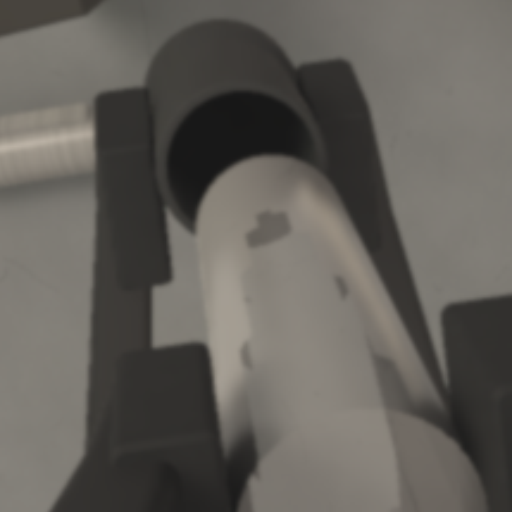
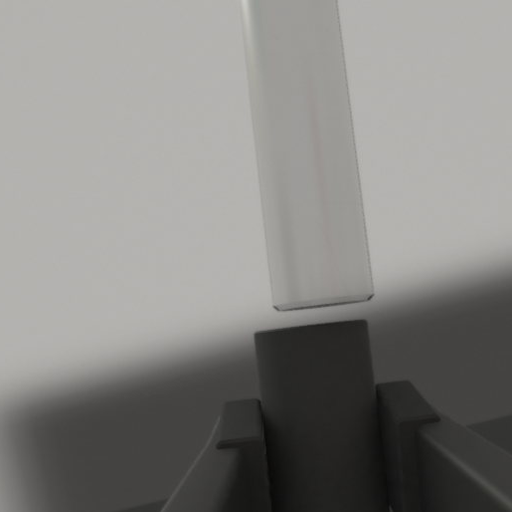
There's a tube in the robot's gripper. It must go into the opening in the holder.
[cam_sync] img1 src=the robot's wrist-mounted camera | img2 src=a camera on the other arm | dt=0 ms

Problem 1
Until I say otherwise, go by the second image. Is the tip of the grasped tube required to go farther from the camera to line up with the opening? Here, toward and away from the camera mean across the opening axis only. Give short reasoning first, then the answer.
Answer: The second image: tip at (324, 305), opening at (310, 325)
The first image: tip at (270, 226), opening at (242, 165)
Let g be the gap along the axis, d the offset away from the second image's camera, and s the offset to the right in the second image
s ≈ 3.0 mm
In the second image it looks 3.4 mm out along the axis: 1.0 g - 0.02 d = 3.4
In the first image it looks 8.6 mm out along the axis: 0.21 g - 0.95 d + 0.23 s = 8.6
Solving: g = 3.2 mm, d = -7.6 mm
So: yes
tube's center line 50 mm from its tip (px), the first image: (308, 352)
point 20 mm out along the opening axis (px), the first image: (253, 199)
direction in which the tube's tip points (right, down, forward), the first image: [-0.12, -0.13, 0.98]
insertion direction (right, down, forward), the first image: [-0.13, -0.12, 0.98]
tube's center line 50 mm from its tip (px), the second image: (293, 47)
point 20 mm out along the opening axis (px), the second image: (299, 225)
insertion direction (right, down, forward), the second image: [0.11, 0.99, -0.10]
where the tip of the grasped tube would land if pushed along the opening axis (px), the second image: (326, 323)
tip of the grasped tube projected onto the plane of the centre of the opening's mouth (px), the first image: (268, 220)
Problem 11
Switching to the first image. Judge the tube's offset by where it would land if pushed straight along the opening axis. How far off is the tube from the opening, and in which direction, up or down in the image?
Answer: 7.5 mm down
